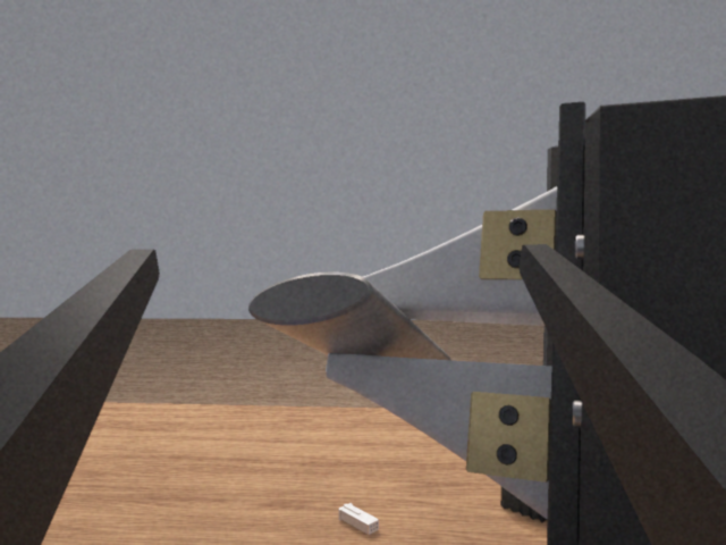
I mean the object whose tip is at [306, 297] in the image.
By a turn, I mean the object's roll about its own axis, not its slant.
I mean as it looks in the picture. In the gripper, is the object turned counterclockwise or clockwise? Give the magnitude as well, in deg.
Counterclockwise, 10 degrees

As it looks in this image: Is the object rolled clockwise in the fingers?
No

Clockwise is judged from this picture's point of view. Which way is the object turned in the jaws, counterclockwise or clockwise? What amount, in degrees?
Counterclockwise, 10 degrees

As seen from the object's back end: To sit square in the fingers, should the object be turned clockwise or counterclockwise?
Counterclockwise
